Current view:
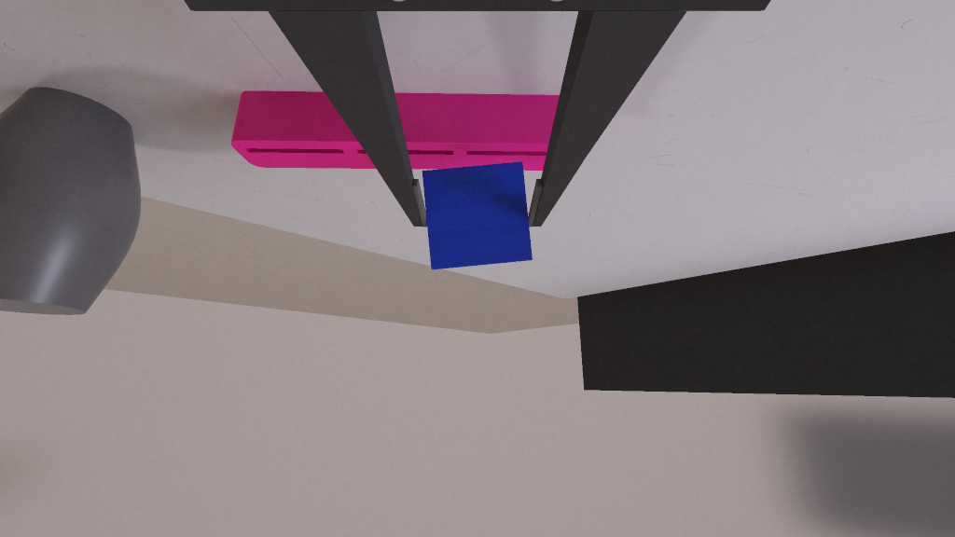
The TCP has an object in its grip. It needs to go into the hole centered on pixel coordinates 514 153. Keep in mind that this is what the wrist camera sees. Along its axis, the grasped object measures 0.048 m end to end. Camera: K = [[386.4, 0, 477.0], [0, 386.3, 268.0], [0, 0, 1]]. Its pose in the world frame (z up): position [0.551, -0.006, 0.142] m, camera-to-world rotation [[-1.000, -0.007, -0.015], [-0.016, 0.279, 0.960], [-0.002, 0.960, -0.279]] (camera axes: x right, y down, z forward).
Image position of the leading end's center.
(472, 167)
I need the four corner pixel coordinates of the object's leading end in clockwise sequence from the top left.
(422, 170), (522, 161), (521, 163), (422, 172)
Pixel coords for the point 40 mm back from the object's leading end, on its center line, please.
(480, 247)
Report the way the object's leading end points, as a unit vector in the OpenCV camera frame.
[-0.10, -1.00, 0.03]
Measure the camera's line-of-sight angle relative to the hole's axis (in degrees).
57°
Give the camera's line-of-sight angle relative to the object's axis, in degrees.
74°
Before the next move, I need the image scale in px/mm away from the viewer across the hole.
1.1
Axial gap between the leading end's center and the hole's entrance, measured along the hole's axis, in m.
0.012 m
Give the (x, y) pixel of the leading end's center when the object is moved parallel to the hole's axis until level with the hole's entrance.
(472, 145)
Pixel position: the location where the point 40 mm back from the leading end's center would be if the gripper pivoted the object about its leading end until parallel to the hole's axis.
(471, 243)
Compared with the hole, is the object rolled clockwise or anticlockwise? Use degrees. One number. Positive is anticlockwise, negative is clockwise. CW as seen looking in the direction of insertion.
1
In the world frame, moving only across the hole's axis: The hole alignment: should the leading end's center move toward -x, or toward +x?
-x
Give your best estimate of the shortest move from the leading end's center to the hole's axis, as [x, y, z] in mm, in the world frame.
[-21.6, 7.0, 0.0]
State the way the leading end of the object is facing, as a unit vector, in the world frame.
[0.10, -0.25, -0.96]
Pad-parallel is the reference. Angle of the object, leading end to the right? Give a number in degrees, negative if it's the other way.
-6
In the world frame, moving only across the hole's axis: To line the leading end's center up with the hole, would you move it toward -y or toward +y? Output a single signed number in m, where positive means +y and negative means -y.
0.007
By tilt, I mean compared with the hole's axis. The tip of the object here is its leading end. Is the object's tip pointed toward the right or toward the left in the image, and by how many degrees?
Toward the left, 5°
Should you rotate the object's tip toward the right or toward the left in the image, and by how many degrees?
Toward the right, 5°
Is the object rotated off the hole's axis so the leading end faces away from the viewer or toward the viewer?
Toward
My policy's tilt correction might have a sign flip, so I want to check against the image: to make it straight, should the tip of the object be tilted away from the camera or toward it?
The tip should be tilted away from the camera.
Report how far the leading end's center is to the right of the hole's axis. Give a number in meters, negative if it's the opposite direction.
-0.021
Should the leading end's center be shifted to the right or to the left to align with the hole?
Right
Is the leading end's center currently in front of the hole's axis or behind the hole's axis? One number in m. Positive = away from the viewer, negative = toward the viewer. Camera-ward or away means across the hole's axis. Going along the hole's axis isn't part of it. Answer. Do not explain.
-0.008
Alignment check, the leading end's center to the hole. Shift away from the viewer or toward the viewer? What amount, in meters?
Away, 0.008 m
